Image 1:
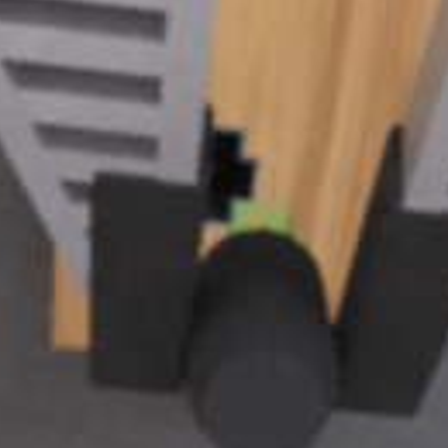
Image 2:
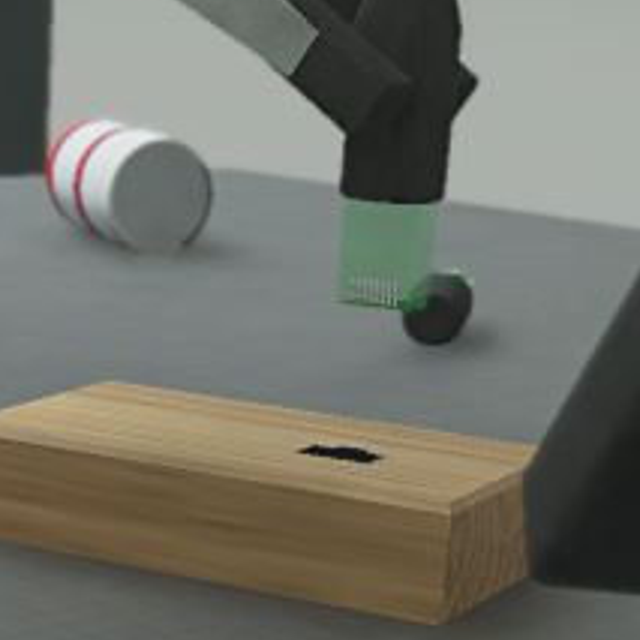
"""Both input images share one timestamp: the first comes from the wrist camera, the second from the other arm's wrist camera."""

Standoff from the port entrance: 21.6 mm
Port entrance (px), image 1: (211, 176)
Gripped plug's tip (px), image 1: (255, 250)
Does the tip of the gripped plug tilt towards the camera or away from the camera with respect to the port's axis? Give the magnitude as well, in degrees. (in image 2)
1° away
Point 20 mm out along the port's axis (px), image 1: (211, 225)
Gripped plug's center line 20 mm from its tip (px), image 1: (258, 313)
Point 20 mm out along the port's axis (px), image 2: (353, 318)
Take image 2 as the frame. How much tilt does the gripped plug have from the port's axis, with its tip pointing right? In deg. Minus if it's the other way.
0
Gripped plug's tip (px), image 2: (381, 304)
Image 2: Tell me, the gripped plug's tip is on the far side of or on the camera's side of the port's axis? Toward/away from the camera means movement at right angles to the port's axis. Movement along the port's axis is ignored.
Far side
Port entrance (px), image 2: (340, 454)
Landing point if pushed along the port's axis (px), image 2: (367, 450)
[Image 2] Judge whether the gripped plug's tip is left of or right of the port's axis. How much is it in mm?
3.9 mm right
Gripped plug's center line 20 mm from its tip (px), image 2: (395, 161)
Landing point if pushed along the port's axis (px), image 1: (250, 196)
